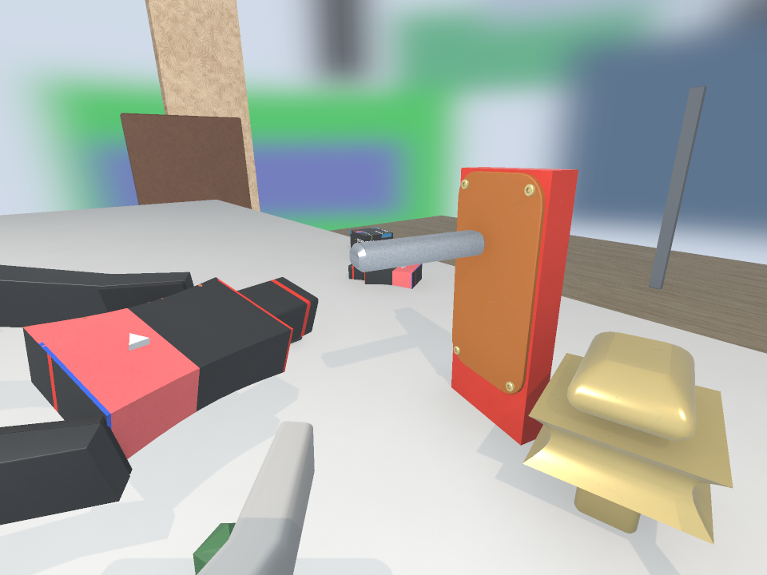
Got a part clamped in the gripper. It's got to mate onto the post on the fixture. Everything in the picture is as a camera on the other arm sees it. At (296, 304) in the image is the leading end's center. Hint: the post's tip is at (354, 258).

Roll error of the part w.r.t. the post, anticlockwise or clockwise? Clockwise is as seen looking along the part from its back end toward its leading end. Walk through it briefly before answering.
Across its leading end, its midline runs from (293, 320) to (300, 286)
Matched to the post, that would run from (298, 322) to (295, 284)
So it's rolled about 17° clockwise
Answer: Clockwise

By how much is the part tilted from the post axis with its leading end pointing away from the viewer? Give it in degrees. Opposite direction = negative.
31

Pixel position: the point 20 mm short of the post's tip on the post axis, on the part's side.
(299, 265)

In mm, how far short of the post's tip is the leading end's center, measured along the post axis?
22.9 mm

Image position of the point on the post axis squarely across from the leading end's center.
(291, 266)

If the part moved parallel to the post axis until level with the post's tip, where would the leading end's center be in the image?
(358, 293)
